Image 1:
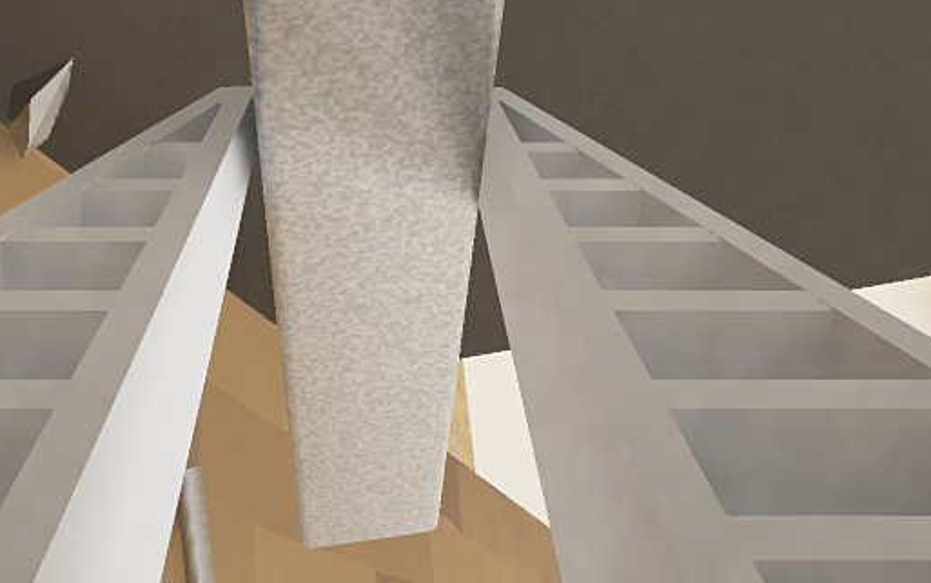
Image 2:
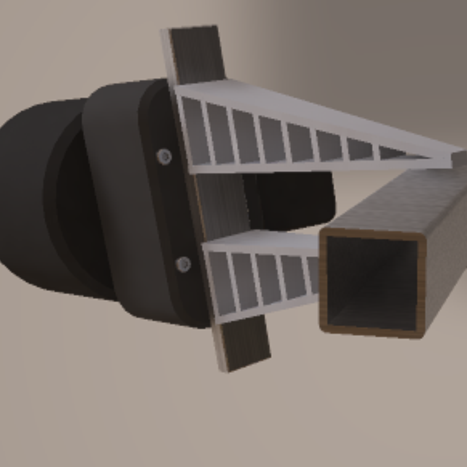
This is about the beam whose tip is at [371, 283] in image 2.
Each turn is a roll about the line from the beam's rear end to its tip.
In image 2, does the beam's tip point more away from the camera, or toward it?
Toward

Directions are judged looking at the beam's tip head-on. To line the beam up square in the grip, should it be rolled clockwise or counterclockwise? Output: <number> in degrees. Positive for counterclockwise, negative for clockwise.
+8.0

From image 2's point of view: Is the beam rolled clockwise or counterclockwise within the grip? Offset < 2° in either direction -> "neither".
Clockwise
